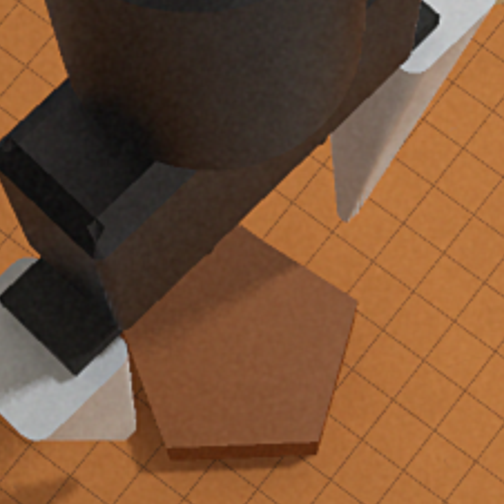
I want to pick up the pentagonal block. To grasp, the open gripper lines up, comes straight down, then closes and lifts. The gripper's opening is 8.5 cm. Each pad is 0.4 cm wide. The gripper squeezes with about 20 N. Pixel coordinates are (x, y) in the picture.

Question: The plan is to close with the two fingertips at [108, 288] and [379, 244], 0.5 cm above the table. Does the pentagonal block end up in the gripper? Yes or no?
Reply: No
